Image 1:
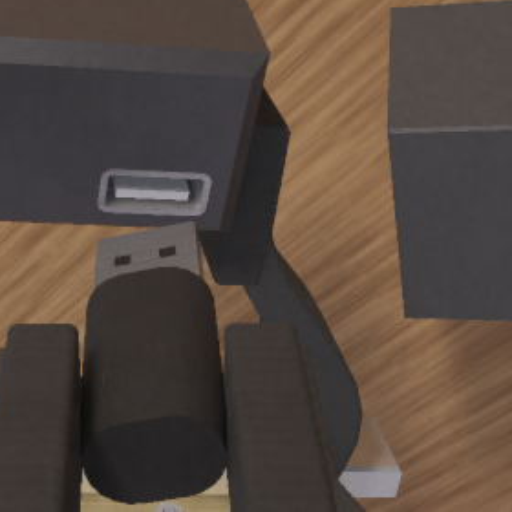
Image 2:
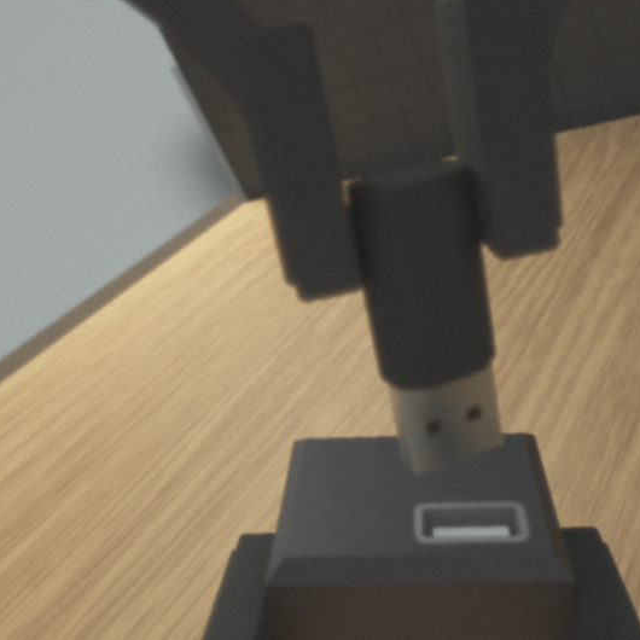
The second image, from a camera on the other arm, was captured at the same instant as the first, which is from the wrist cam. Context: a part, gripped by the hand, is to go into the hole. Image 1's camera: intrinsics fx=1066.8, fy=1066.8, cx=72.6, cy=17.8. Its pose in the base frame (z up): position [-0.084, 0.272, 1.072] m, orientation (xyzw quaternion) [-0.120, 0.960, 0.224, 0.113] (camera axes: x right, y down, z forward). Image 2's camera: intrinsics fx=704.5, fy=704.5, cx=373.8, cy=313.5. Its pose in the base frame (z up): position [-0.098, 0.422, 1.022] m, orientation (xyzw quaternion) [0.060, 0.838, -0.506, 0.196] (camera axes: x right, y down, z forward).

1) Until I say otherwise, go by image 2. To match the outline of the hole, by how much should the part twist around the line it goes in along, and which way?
Clockwise, 21°.
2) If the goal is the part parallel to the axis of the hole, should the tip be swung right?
No
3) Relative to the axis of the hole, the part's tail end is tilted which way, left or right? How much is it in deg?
8 degrees left
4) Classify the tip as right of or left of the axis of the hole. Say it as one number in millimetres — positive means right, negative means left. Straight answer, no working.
-2
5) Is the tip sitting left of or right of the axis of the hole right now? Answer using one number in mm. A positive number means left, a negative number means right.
+2
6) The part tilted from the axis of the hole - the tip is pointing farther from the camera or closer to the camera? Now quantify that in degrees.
6 degrees closer
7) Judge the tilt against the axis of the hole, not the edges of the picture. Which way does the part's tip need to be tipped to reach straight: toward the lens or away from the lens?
Away from the lens, by 6°.
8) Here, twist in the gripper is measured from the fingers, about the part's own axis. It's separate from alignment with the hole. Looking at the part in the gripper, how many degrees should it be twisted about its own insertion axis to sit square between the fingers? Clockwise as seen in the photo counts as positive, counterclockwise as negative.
12°
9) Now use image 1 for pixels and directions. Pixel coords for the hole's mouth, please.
[154, 192]
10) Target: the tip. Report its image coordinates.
[149, 244]
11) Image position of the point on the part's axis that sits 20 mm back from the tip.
[151, 353]
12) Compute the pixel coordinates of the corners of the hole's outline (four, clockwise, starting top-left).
[108, 174], [205, 179], [198, 210], [103, 206]
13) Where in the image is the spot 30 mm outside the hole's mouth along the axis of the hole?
[192, 368]
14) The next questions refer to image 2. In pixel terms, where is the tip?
[452, 452]
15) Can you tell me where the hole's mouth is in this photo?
[470, 522]
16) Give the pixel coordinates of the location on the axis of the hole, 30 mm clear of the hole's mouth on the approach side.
[473, 320]
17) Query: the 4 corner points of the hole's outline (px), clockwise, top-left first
[421, 508], [516, 506], [522, 536], [422, 537]
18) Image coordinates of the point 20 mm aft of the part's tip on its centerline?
[427, 303]
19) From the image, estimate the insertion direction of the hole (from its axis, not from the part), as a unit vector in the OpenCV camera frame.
[0.05, 0.88, 0.48]
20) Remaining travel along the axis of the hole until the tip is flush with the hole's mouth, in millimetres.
11 mm
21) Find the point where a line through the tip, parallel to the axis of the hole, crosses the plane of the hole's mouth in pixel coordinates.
[452, 518]
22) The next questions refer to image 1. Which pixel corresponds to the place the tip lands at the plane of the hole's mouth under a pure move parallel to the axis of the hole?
[137, 187]
